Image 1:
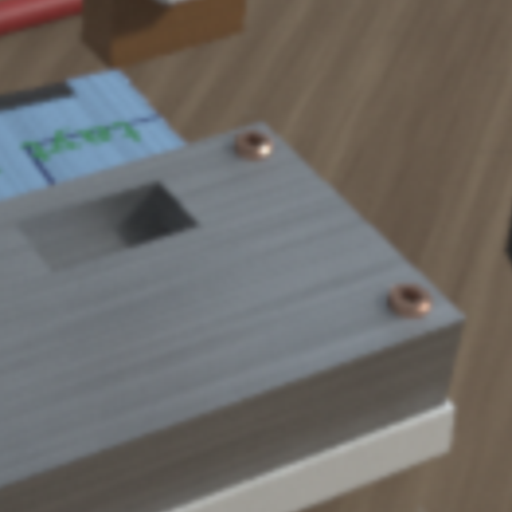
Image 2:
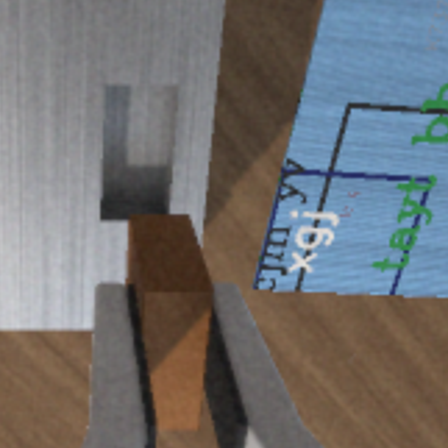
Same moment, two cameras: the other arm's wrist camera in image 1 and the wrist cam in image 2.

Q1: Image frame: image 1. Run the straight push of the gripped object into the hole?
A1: Not yet. Shift the gripped object 0.60 cm left and 0.39 cm toward the camera. Then slide it straight in.

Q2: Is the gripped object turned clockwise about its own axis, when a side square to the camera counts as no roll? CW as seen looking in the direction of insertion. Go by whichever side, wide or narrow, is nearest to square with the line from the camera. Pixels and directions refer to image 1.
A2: No
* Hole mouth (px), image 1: (107, 225)
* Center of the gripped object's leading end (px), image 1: (162, 37)
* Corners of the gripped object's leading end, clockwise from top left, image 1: (80, 42), (211, 4), (243, 33), (110, 73)
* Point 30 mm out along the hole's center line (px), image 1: (117, 51)
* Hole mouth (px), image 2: (138, 155)
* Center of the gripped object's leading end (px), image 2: (154, 279)
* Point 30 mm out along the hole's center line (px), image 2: (156, 235)
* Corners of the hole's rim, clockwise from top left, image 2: (104, 84), (179, 84), (169, 221), (100, 221)
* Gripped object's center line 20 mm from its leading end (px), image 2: (170, 353)
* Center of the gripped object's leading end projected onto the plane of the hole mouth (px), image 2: (137, 194)
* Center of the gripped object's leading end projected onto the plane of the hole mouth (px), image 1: (149, 211)
